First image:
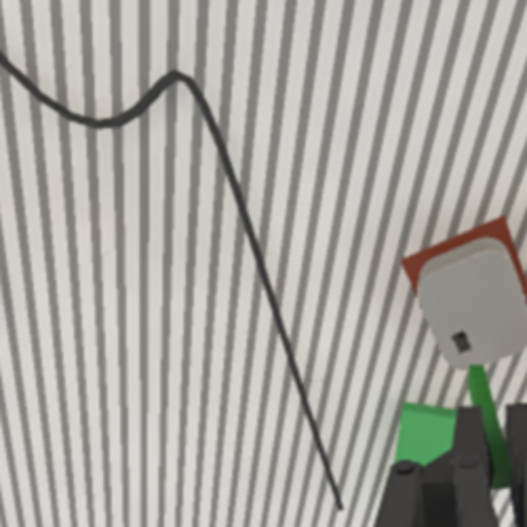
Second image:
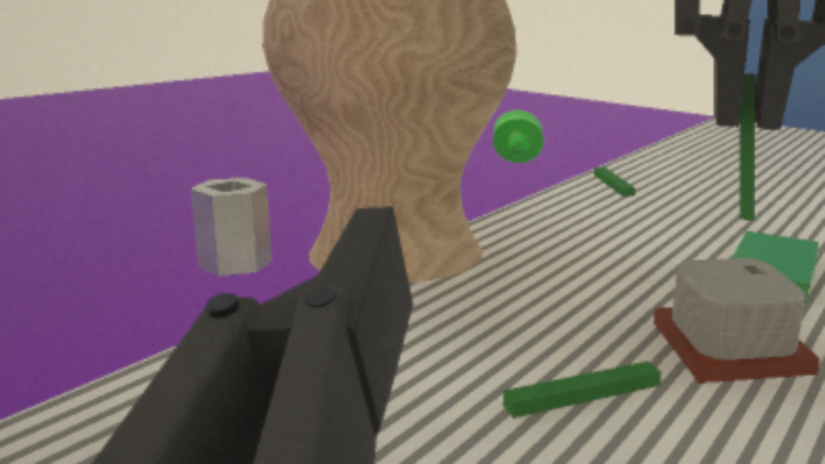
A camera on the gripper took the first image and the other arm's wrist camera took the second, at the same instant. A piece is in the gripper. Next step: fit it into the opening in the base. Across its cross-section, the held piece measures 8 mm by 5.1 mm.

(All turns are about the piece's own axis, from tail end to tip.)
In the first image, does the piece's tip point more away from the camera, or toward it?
away
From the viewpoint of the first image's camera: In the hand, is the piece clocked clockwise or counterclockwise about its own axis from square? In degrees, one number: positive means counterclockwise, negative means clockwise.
-8.5
